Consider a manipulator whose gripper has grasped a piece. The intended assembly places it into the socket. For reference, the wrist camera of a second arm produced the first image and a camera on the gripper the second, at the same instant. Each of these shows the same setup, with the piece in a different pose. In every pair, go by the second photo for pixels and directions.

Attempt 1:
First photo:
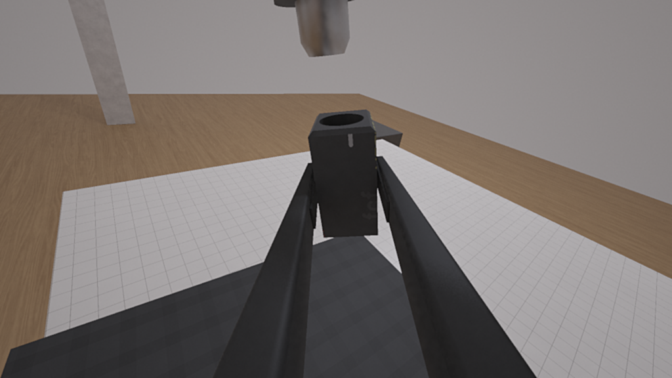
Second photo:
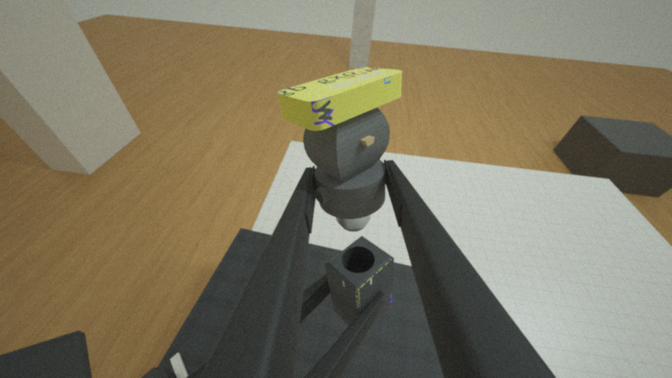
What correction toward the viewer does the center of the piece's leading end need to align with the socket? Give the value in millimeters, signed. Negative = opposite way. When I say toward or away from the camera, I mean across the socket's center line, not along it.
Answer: 5.1
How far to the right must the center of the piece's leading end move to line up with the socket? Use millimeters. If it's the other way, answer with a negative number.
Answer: 0.8
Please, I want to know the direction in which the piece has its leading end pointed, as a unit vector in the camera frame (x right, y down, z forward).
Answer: [0.10, 0.82, 0.56]
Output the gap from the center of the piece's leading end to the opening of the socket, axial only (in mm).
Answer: 29.1 mm

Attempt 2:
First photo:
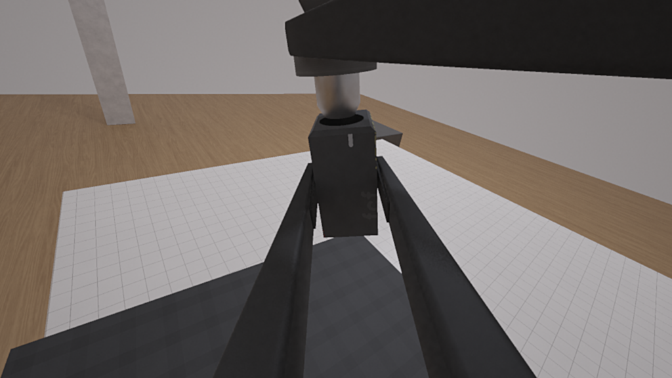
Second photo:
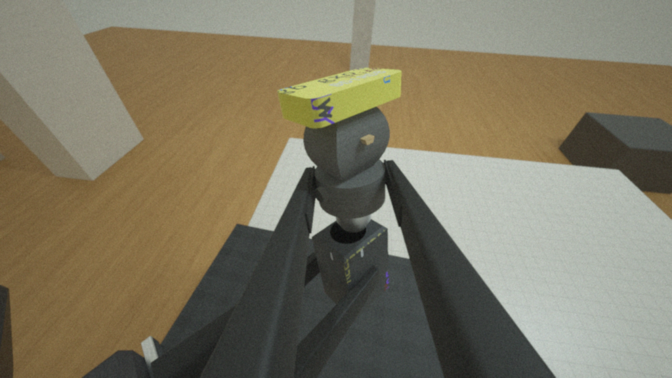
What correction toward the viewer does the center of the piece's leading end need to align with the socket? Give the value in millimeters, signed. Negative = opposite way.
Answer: 4.9
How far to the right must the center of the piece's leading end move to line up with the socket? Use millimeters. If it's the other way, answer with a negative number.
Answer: -4.2
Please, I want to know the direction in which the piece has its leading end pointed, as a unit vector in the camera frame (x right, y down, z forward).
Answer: [0.10, 0.83, 0.54]
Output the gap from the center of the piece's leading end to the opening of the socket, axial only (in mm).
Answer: 0.8 mm
